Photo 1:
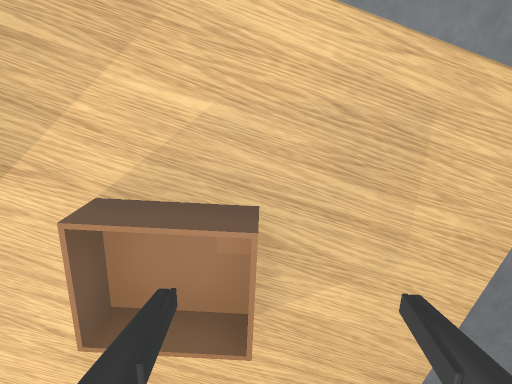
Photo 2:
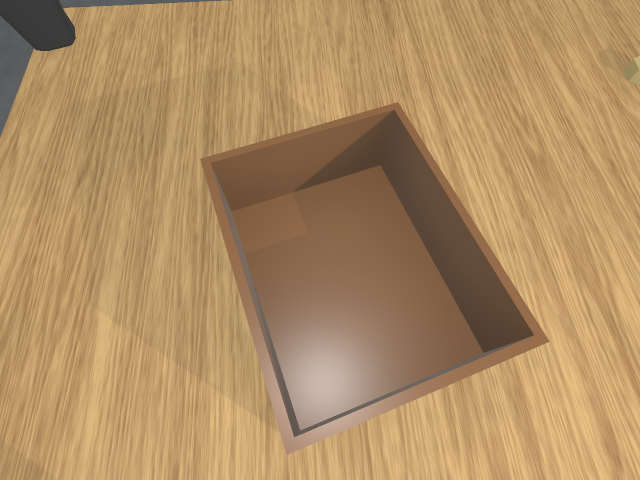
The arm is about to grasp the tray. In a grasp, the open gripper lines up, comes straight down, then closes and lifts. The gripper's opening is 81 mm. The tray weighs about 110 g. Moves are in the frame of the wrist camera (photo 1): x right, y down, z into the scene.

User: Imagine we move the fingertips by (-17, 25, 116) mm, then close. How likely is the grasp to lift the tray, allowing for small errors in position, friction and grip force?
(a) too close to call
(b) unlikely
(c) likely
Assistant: c
